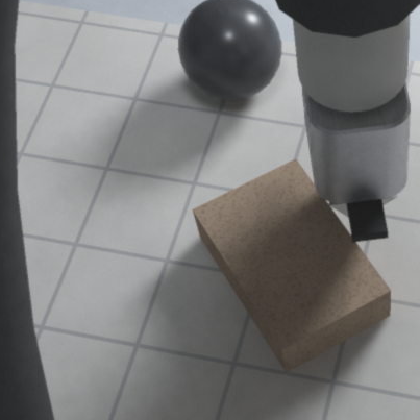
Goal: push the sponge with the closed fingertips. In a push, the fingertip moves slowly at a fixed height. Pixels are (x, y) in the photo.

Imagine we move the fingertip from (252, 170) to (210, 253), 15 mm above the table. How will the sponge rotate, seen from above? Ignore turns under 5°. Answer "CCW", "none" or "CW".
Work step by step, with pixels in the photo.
In the photo, it goes mostly down.
The center of mass is at (291, 262).
The push's line passes left of the center of mass.
Pushing down, left of the center of mass, turns it counterclockwise.
Answer: CCW
